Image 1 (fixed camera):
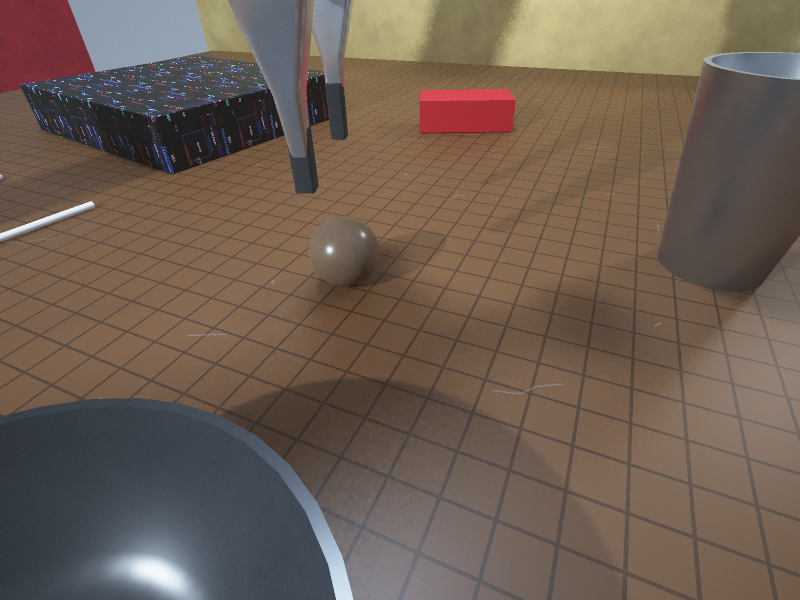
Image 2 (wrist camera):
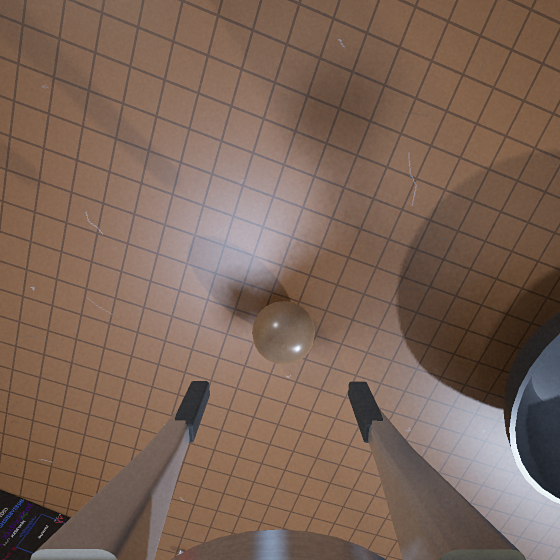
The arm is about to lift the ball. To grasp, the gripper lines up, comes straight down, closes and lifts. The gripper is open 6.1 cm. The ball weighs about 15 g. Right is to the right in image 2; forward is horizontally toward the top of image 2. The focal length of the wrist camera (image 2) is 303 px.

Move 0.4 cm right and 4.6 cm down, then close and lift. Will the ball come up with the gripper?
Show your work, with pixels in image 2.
Open fingertips: [234, 340] and [338, 340]
Their height above the table: 2.0 cm
Way in: clear.
The fingers overlap it by 1.7 cm from their tips.
Width at the pads: 3.5 cm
Once gripped, the pads press on it about 15° from head-on.
Weight: about 15 g
Center of mass: [283, 332], 0.5 cm horizontally from the middle of where it's gripped
The pads can hold that.
Answer: Yes

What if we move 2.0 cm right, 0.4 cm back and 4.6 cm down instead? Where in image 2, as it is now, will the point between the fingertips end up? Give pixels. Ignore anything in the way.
[313, 347]

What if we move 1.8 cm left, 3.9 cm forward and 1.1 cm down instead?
[238, 296]

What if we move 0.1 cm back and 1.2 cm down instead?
[279, 376]

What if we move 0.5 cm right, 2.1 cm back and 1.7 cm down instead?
[289, 404]
